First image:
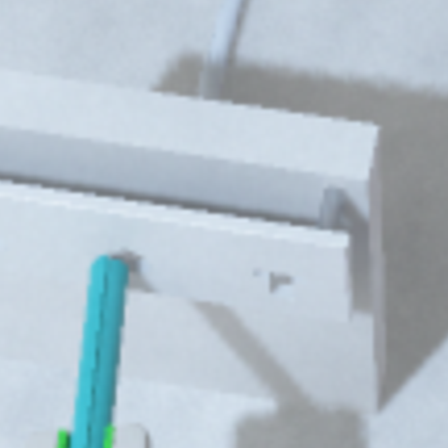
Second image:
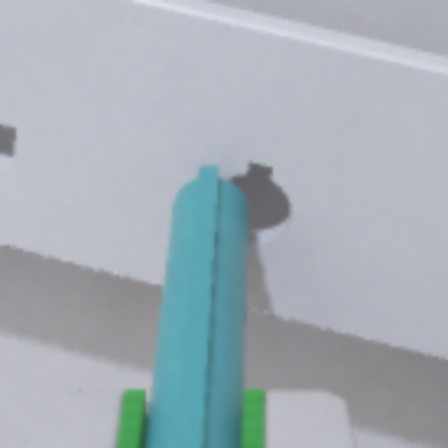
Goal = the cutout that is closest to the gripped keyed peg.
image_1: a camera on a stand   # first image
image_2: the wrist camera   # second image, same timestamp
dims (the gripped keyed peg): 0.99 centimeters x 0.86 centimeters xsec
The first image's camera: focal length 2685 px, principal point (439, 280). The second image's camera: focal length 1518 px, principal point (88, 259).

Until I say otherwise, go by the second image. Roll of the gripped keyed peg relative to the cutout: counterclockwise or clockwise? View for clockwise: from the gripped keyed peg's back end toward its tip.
Counterclockwise

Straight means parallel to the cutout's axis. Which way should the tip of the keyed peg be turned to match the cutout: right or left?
Right

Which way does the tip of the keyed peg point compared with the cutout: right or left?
Left

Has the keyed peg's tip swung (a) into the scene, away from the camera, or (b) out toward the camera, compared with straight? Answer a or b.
a

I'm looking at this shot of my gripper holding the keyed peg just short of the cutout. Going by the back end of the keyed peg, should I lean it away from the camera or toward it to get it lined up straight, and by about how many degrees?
Away from the camera, 5°
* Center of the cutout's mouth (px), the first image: (131, 263)
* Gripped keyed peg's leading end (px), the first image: (109, 268)
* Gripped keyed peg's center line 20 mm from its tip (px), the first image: (101, 347)
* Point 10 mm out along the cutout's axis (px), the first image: (121, 303)
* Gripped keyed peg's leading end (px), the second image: (210, 210)
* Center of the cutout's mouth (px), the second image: (251, 209)
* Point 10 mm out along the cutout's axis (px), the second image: (236, 254)
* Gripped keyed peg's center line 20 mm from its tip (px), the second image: (204, 300)
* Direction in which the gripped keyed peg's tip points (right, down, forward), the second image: [0.10, -0.48, 0.87]
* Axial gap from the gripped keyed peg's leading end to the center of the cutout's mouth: 2 mm
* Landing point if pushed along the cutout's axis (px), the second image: (213, 201)
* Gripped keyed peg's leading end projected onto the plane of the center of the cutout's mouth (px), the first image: (111, 260)

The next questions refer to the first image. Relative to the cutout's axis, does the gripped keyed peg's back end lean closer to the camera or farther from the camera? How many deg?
6 deg closer

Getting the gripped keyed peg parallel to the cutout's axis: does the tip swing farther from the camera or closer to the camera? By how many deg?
6 deg closer
